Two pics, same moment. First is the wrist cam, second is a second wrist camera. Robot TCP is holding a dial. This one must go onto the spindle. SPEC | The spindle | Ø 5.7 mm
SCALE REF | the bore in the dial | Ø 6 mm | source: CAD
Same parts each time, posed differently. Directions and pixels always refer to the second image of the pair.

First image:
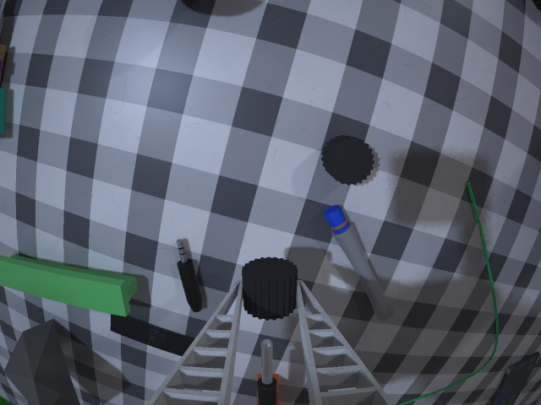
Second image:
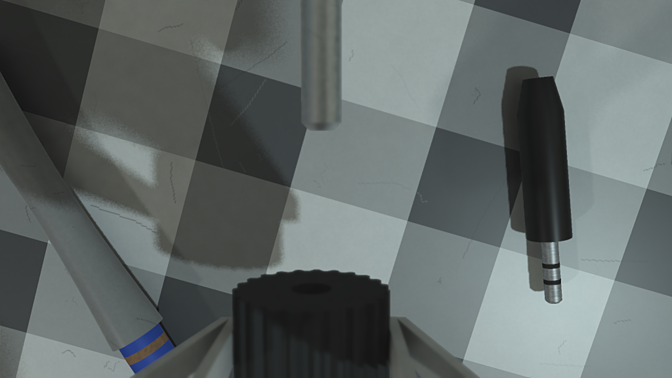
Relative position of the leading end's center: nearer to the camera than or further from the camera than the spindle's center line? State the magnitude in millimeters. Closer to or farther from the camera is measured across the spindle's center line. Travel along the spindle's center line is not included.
0.9 mm nearer
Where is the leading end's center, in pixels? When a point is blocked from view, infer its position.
(311, 288)
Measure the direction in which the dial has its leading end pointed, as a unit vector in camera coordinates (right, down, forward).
[0.00, -0.99, -0.12]

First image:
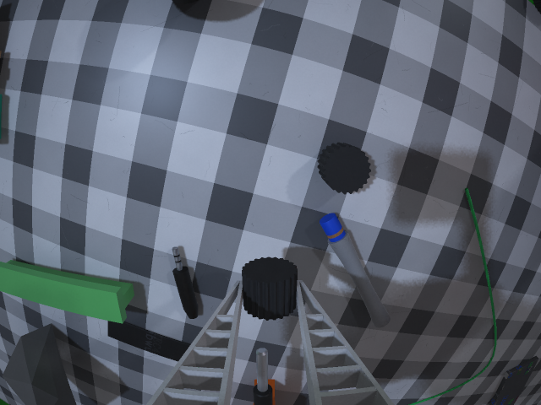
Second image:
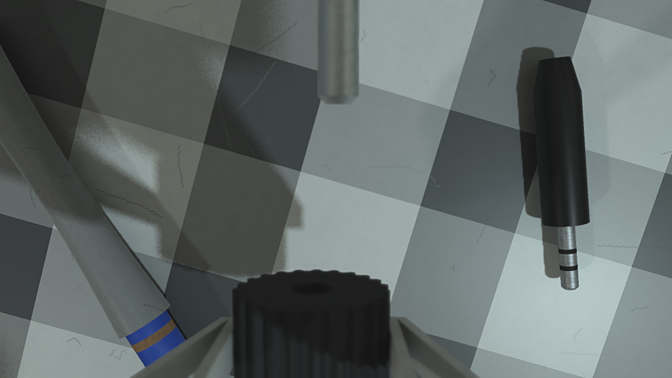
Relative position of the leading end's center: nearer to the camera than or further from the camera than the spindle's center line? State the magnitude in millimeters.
1.6 mm further
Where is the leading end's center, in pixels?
(311, 288)
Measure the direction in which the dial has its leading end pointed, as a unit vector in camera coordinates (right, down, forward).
[0.00, -0.99, -0.12]
